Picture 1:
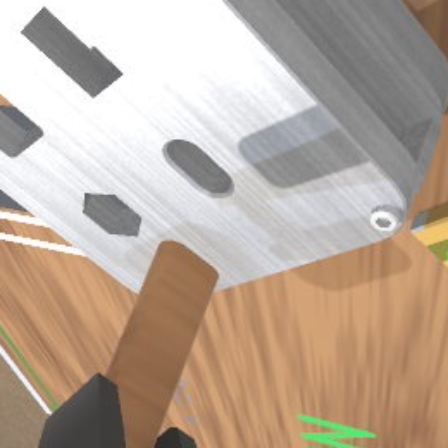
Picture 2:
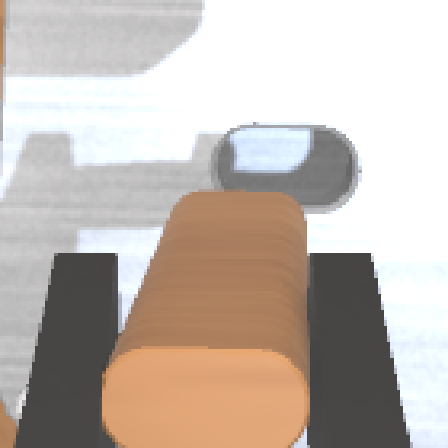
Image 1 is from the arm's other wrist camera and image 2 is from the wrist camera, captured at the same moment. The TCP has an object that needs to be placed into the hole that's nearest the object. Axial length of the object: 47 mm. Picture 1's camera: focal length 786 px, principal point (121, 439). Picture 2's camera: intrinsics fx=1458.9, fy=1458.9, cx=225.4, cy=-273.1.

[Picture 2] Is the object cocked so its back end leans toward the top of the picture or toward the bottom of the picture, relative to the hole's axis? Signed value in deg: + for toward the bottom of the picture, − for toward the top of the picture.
0
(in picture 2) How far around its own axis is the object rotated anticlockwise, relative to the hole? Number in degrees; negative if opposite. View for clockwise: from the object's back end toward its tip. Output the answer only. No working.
1
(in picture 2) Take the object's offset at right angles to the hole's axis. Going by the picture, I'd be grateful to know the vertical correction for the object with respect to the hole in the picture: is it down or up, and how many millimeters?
Up, 1.9 mm
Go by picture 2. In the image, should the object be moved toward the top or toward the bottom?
Top
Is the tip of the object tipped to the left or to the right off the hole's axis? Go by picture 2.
right
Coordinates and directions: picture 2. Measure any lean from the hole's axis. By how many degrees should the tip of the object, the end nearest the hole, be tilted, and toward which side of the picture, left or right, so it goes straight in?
3° to the left
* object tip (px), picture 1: (189, 260)
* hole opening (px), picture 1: (198, 169)
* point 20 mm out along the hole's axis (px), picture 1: (156, 259)
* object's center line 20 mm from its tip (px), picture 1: (149, 360)
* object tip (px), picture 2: (237, 225)
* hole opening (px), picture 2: (285, 168)
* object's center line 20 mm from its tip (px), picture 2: (226, 283)
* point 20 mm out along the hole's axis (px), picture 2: (293, 210)
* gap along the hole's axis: 1.72 cm
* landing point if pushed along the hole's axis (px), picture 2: (237, 187)
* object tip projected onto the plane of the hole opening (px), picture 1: (224, 183)
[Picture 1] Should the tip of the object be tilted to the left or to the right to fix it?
The tip should be tilted to the right.
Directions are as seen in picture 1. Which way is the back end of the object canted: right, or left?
It's canted right.
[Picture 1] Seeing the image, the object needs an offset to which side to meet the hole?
The left
